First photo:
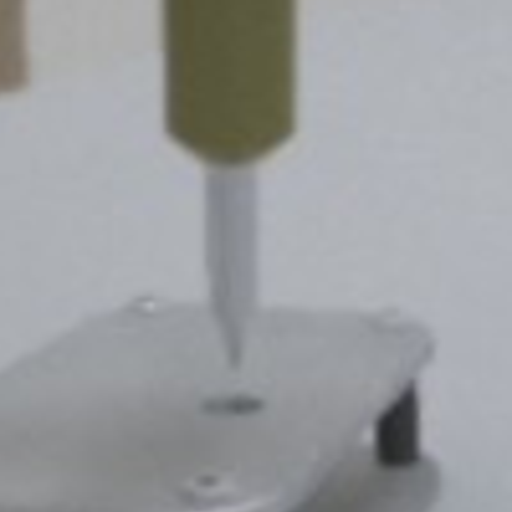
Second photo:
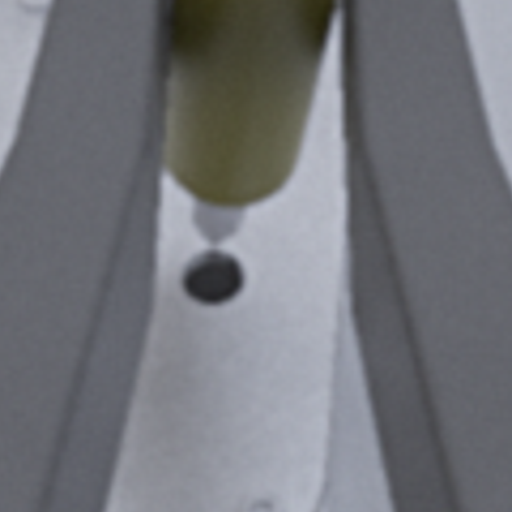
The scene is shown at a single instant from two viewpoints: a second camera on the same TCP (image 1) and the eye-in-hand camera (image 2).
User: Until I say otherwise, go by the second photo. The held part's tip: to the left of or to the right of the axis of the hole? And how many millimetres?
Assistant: 0 mm
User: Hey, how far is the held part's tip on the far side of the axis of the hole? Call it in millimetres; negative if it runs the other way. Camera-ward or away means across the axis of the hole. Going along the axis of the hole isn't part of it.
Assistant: 2
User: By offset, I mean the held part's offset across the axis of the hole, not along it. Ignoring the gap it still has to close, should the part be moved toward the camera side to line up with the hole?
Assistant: Yes
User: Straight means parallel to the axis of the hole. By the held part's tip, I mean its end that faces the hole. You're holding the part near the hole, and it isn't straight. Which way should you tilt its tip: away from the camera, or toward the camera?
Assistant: toward
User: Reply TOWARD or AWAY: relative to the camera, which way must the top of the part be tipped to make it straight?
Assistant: AWAY
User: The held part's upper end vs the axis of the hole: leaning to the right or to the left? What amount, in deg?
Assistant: 4.0° right
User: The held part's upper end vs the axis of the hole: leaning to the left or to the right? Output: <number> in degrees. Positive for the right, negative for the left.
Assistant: 4.0
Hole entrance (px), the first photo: [232, 406]
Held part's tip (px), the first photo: [235, 366]
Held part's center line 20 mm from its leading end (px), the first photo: [230, 167]
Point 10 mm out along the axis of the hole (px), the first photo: [226, 301]
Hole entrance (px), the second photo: [213, 277]
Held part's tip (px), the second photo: [213, 243]
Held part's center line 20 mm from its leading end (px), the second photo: [227, 159]
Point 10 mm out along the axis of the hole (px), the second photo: [211, 219]
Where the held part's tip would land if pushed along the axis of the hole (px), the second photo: [213, 262]
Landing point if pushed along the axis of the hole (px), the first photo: [237, 400]
